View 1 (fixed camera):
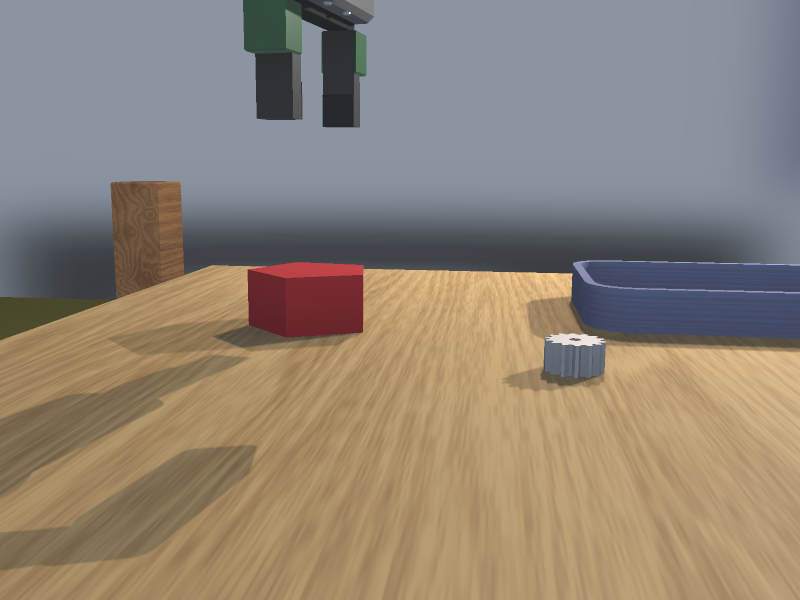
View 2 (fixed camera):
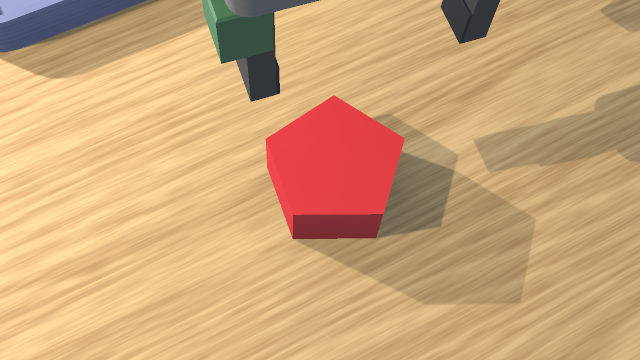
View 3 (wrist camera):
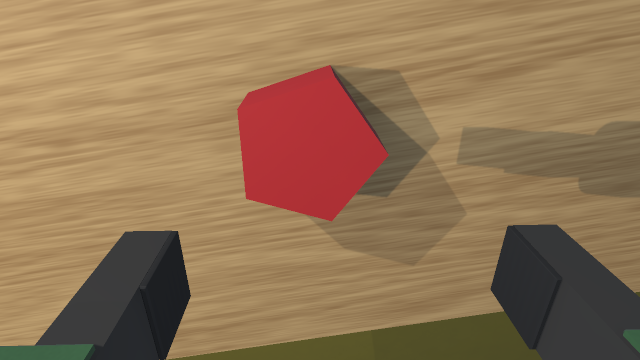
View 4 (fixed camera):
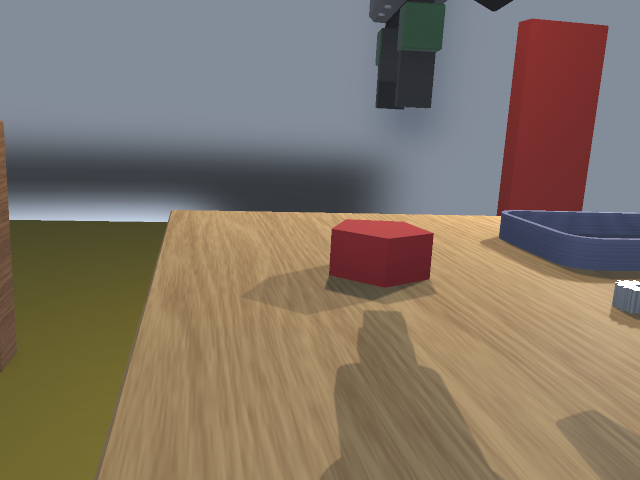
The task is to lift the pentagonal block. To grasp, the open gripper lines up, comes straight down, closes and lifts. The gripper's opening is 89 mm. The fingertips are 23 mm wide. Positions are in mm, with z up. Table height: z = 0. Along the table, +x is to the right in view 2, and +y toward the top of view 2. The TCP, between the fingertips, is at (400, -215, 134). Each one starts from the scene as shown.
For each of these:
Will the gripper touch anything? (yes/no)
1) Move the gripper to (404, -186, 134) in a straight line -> no
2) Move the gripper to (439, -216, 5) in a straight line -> yes
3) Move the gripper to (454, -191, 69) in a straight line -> no
